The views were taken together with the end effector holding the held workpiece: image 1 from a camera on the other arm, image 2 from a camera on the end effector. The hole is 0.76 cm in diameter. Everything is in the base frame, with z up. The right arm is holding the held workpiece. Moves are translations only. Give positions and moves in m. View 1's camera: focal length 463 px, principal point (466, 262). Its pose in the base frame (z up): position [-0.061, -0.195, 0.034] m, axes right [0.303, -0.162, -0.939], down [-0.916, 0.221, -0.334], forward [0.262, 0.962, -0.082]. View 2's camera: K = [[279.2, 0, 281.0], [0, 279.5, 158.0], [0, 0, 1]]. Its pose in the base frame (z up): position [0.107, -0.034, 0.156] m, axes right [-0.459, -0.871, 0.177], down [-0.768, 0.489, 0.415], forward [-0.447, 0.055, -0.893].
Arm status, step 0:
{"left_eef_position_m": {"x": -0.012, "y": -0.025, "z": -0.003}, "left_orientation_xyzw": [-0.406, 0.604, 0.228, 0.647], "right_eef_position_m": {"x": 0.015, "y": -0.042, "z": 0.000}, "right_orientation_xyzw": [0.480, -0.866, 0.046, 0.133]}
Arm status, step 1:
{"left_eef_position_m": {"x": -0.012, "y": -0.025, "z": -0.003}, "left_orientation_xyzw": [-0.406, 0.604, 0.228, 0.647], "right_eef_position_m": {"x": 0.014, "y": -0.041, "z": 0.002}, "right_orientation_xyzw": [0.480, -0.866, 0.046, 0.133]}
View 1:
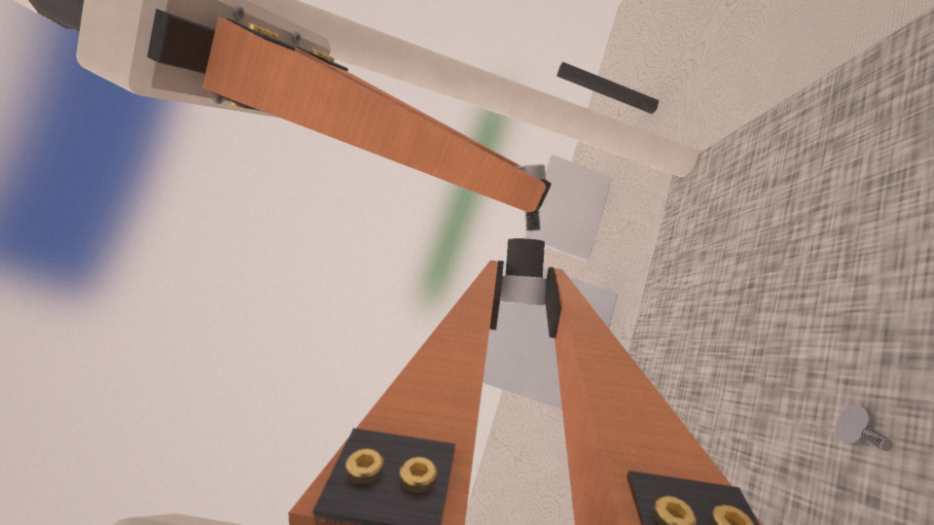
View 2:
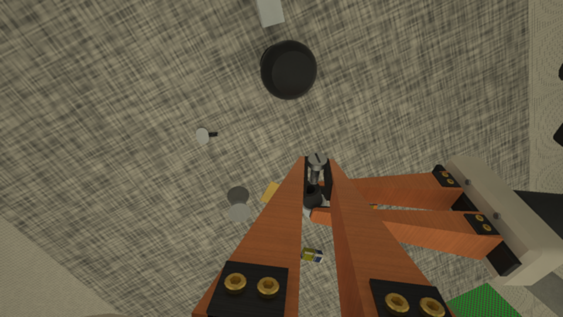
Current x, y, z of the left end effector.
{"x": -0.012, "y": -0.025, "z": -0.003}
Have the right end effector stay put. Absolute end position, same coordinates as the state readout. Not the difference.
{"x": 0.014, "y": -0.041, "z": 0.002}
